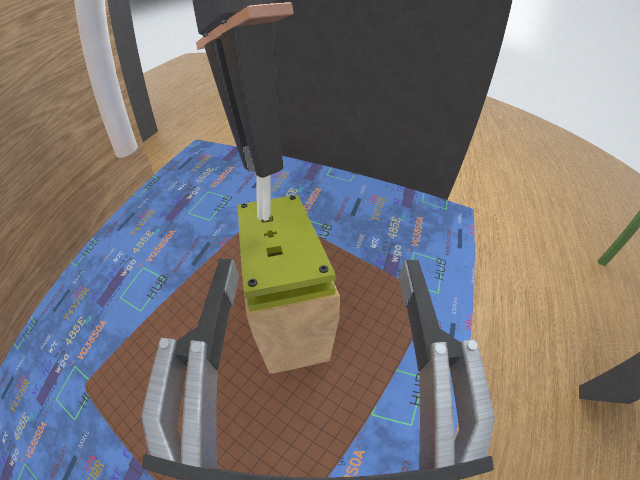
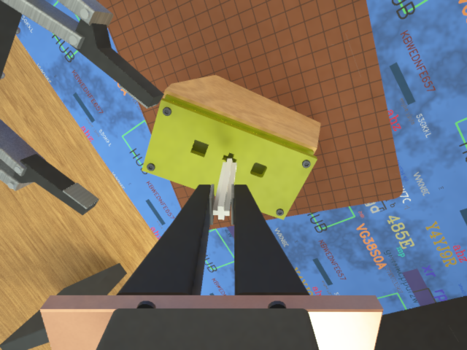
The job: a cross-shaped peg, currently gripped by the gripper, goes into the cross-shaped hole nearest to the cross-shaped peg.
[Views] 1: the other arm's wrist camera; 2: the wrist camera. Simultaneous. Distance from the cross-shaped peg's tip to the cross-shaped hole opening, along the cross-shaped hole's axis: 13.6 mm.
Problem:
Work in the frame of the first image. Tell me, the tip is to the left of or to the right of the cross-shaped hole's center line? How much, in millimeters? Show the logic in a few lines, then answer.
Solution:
Tip at [263, 217], cross-shaped hole at [270, 233]
Gap along the axis ≈ 13.6 mm
Pushed straight in, it lands at [266, 234]
Its miss has a component of 4.1 px to the left
Scale that way ≈ 1.43 px/mm
Offset = 4.1 / 1.43 = 2.9 mm
So: Left, 2.9 mm

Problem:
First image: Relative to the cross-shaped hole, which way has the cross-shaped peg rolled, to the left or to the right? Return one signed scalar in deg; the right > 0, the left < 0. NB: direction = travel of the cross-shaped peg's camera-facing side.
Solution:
21
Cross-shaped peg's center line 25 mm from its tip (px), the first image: [263, 183]
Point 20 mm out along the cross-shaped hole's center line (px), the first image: [266, 208]
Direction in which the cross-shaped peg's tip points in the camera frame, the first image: [-0.08, 0.83, 0.55]
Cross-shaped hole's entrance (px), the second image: [229, 159]
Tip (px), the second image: [229, 164]
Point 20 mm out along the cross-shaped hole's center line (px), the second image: [227, 172]
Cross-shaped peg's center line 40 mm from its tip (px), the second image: [222, 204]
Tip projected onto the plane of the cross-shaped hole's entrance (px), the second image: [230, 155]

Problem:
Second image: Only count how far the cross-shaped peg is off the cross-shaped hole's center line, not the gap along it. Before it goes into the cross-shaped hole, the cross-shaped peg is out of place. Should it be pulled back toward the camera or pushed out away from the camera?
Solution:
Pushed out

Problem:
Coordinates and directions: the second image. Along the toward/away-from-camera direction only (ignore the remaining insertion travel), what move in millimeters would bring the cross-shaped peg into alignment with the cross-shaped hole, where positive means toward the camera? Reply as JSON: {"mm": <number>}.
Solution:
{"mm": -2.8}

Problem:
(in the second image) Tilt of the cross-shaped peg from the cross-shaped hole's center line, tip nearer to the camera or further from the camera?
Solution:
Nearer
